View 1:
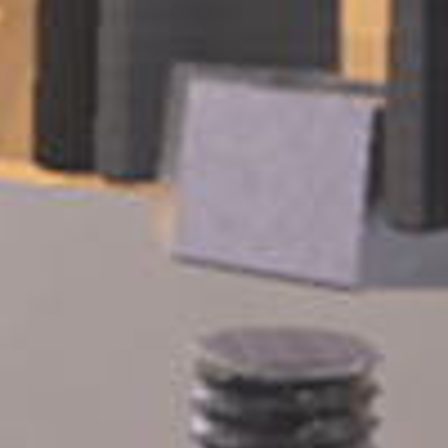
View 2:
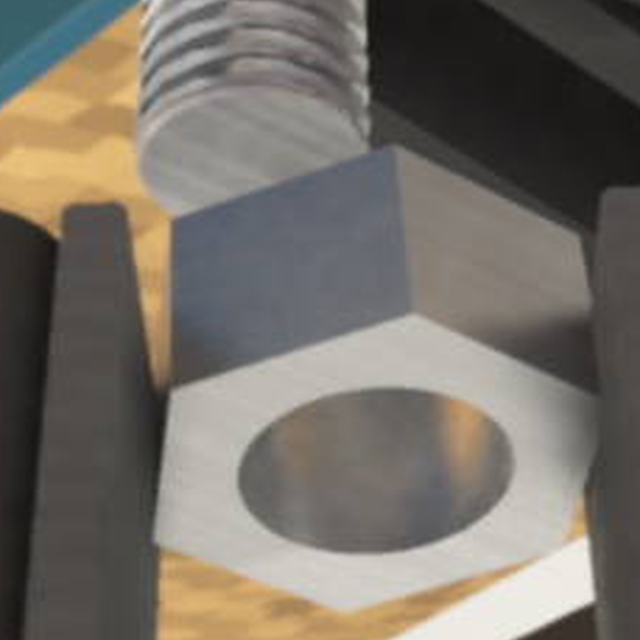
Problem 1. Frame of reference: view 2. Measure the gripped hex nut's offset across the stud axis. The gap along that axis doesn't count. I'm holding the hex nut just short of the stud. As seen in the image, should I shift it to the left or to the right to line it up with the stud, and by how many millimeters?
To the left, 4.4 mm

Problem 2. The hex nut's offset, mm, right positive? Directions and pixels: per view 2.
4.4 mm

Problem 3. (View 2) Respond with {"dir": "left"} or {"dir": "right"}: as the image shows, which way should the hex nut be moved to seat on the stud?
{"dir": "left"}

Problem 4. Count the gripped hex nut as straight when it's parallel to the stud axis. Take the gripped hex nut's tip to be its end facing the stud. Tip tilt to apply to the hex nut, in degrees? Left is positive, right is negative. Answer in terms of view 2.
-3°

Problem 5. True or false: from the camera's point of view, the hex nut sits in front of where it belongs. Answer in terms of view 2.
False

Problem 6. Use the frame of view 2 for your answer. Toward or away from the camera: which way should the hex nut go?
Toward the camera

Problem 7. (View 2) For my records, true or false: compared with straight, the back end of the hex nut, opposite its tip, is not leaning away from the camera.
True

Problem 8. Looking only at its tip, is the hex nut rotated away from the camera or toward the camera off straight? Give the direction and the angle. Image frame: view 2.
Away from the camera, 4°
